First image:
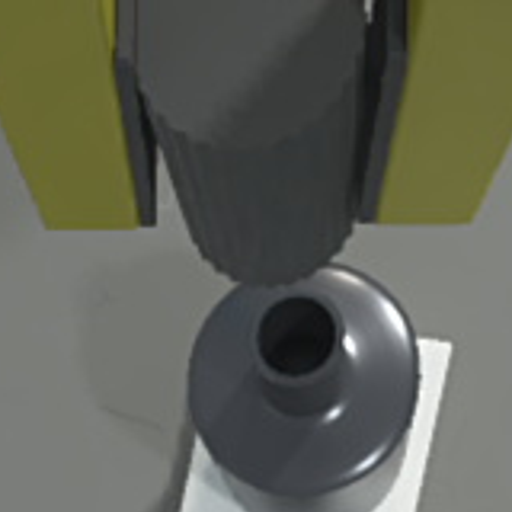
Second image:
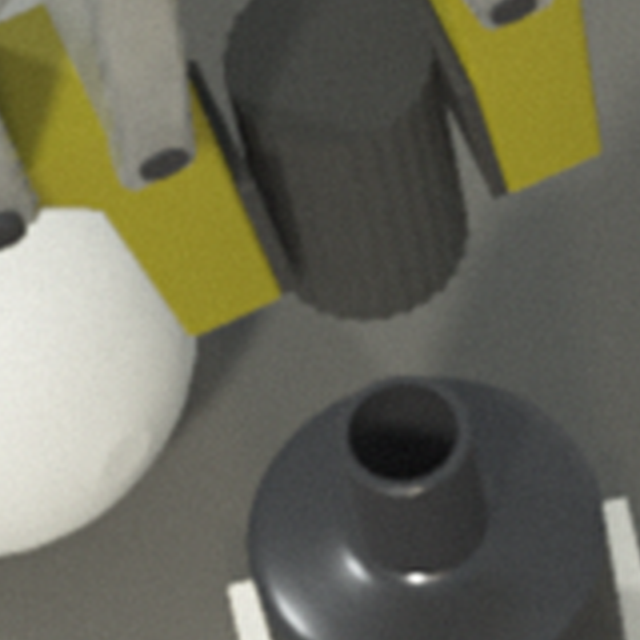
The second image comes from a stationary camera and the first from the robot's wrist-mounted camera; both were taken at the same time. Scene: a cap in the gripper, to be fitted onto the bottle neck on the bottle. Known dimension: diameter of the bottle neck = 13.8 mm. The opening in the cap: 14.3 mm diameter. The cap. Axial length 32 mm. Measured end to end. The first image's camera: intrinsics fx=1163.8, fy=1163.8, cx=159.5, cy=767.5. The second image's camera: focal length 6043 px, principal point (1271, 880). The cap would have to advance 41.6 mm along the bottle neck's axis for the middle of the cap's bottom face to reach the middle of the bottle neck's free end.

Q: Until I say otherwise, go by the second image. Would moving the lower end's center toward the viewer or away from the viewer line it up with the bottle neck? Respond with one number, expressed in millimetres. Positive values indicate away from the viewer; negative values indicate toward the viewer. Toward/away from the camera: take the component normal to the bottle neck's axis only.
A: 1.6
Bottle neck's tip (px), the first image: (296, 336)
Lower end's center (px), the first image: (272, 197)
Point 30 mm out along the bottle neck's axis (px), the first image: (284, 256)
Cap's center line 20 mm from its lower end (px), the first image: (257, 102)
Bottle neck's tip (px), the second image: (403, 432)
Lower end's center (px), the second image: (369, 234)
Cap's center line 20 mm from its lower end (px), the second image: (343, 123)
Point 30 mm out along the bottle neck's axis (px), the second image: (368, 284)
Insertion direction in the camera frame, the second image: [-0.02, 0.41, 0.91]
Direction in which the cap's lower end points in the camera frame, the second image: [-0.02, 0.41, 0.91]
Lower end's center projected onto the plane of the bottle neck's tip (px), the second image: (416, 444)
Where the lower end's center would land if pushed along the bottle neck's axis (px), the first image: (291, 323)
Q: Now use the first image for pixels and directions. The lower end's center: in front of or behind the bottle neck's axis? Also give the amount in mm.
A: 1.9 mm behind
